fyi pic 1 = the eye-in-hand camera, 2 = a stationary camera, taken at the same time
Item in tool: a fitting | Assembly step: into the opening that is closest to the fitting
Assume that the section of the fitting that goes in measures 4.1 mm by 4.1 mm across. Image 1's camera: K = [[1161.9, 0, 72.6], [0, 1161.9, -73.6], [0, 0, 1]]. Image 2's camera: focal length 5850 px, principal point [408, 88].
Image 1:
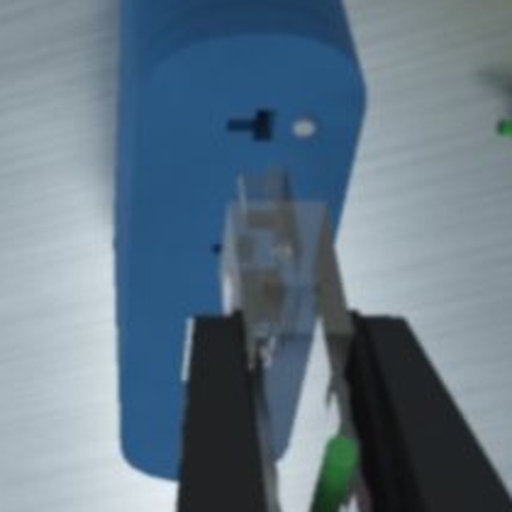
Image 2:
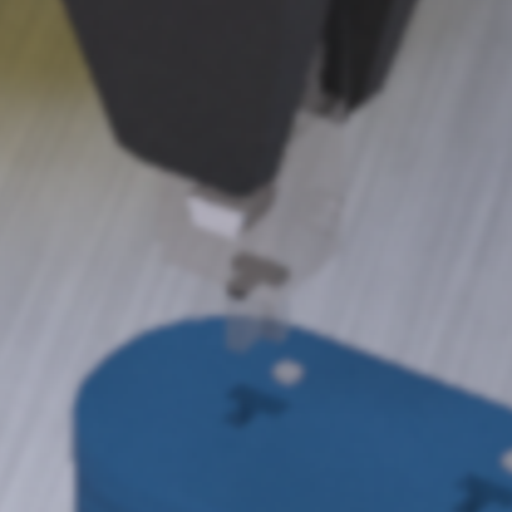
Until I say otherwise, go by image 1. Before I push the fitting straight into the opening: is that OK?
Yes. It's lined up and straight, so push it straight in.
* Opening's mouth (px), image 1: [251, 125]
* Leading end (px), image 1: [261, 175]
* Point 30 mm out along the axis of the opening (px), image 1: [297, 416]
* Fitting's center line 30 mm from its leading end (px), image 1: [313, 496]
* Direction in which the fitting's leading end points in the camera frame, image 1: [0.00, -0.62, 0.78]
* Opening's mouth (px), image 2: [248, 408]
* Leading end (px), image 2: [250, 337]
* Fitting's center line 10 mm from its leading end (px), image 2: [250, 221]
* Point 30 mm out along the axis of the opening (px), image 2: [249, 56]
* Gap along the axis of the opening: 0.006 m
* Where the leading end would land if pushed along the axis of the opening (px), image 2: [250, 407]
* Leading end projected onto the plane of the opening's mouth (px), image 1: [253, 125]
